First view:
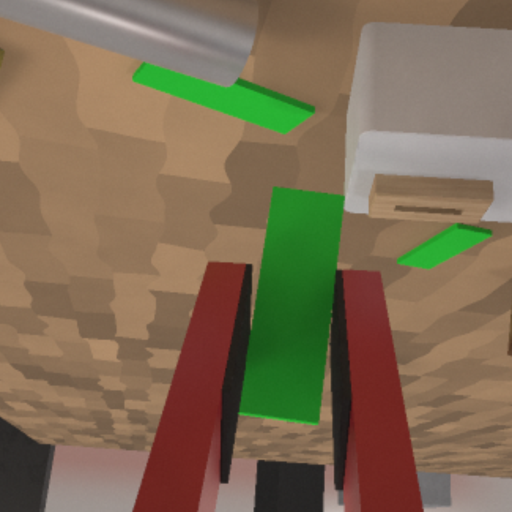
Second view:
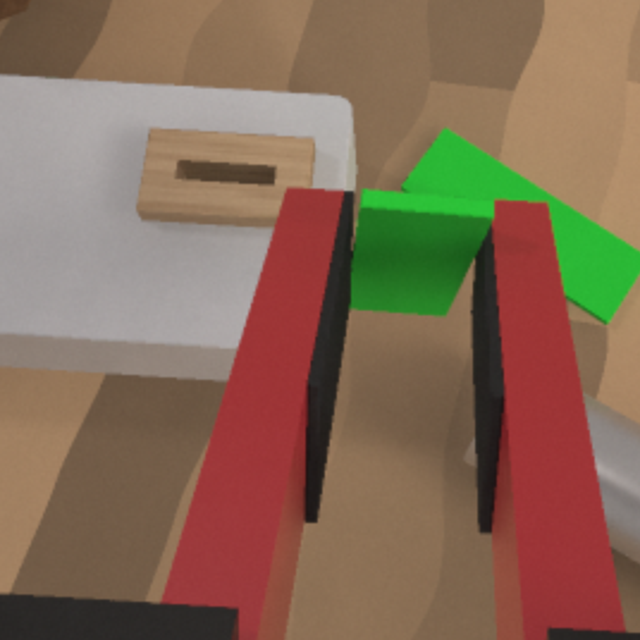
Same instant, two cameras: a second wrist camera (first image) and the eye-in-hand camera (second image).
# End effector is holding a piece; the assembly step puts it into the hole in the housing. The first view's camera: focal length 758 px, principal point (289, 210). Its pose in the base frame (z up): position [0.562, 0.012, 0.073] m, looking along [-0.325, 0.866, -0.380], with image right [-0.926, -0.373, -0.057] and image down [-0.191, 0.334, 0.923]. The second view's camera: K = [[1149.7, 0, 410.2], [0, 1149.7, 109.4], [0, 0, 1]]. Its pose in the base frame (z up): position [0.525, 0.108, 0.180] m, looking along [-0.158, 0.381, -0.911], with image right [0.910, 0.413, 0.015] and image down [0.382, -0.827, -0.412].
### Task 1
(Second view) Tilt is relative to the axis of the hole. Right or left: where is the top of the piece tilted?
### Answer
right
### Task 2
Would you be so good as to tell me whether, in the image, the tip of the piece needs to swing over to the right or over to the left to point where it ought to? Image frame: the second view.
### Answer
It needs to swing 4° over to the right.
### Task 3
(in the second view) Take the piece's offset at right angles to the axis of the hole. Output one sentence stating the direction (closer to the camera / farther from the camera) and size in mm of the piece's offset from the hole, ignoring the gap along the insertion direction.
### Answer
The piece is 30.2 mm closer to the camera.
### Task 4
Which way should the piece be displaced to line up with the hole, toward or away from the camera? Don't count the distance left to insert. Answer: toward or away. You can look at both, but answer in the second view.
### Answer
away
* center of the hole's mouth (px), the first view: (428, 210)
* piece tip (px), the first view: (308, 192)
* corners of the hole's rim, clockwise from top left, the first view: (395, 205), (464, 209), (461, 214), (393, 210)
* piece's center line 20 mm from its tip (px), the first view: (296, 282)
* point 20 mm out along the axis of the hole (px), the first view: (429, 289)
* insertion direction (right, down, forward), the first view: [0.06, -0.92, 0.38]
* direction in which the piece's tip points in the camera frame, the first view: [0.13, -0.92, 0.38]
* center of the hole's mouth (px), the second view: (225, 172)
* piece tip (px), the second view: (396, 305)
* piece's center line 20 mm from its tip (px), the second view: (407, 269)
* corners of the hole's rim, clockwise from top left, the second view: (177, 159), (276, 165), (274, 185), (174, 179)
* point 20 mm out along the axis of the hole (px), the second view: (208, 124)
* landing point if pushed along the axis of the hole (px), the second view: (395, 317)
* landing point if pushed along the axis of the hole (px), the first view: (310, 162)
